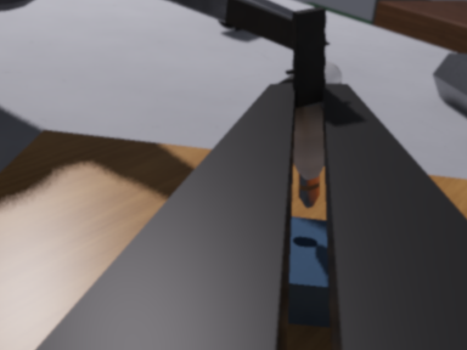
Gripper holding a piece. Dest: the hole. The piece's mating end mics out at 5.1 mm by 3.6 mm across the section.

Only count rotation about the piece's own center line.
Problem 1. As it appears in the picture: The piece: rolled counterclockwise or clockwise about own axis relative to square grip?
Counterclockwise

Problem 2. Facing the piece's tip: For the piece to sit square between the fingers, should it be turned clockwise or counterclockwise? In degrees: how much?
Counterclockwise, 31 degrees
